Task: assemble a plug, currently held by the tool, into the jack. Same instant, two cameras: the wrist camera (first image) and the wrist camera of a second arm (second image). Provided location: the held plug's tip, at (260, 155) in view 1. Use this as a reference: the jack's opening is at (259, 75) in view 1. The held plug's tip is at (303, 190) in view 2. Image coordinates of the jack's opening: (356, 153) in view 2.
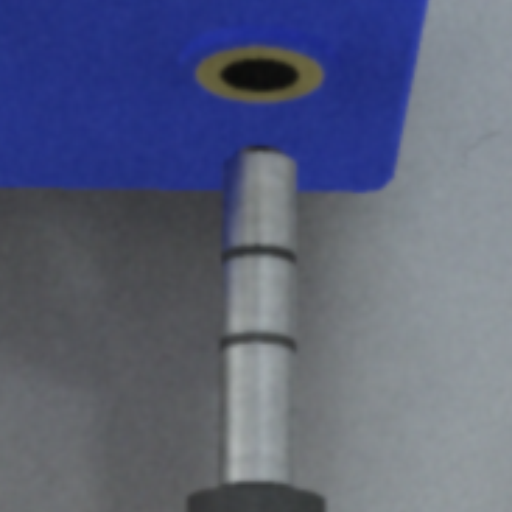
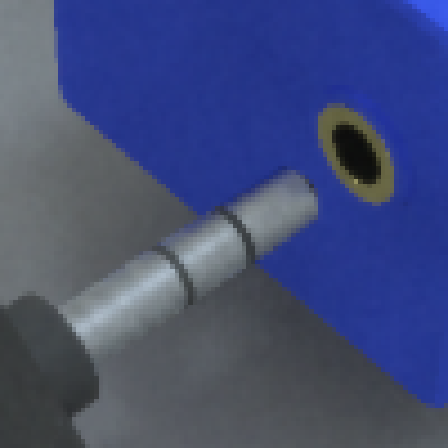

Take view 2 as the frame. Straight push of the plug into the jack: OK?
Yes. It's lined up and straight, so push it straight in.
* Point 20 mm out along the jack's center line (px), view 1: (257, 299)
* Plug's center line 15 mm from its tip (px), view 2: (184, 267)
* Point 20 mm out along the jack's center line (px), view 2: (201, 253)
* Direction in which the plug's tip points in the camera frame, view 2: [0.73, -0.50, 0.46]
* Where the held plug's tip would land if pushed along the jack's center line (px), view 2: (356, 156)
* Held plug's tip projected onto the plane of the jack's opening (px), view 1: (260, 76)
